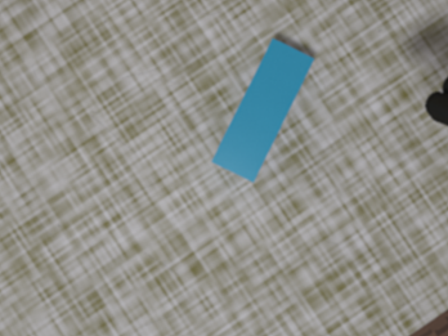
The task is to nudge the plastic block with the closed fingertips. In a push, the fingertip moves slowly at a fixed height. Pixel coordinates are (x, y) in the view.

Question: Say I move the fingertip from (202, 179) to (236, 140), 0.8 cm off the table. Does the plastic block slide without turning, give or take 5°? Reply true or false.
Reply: true
